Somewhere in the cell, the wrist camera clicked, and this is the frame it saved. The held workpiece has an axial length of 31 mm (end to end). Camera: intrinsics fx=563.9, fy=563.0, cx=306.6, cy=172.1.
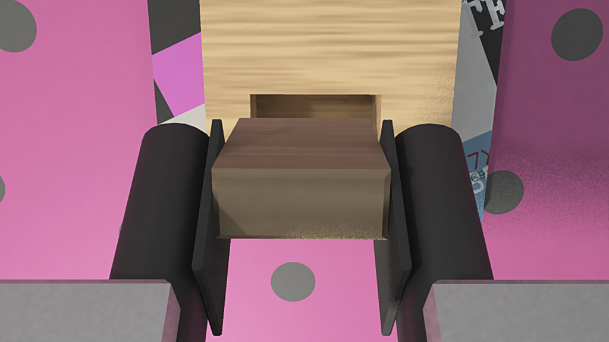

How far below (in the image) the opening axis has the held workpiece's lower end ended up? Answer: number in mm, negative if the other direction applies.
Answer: -3.5
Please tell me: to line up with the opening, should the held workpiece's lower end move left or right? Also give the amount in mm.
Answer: Right, 2.6 mm
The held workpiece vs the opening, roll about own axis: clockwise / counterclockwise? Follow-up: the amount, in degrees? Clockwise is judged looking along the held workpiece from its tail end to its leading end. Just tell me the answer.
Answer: 0.0°
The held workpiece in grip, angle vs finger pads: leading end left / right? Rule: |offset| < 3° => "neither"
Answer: neither
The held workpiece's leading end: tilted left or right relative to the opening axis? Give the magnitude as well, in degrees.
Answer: Right, 0.9°
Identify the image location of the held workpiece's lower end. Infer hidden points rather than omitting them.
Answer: (304, 143)
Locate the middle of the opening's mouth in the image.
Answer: (315, 129)
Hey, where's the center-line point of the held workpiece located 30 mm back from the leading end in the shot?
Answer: (301, 204)
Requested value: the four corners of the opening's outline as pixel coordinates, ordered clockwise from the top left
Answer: (249, 94), (381, 94), (378, 163), (251, 163)
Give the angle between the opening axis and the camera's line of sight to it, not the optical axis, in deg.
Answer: 13.9°
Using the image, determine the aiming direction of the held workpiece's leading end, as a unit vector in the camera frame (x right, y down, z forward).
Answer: [0.01, -0.31, 0.95]
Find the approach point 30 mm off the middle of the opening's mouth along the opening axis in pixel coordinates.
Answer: (319, 171)
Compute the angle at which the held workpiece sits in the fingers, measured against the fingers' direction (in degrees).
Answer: 33.4°
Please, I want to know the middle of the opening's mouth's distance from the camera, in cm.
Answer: 12.6 cm
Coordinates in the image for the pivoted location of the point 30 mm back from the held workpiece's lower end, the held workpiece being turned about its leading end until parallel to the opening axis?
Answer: (304, 205)
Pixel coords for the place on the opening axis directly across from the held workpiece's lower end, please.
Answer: (318, 162)
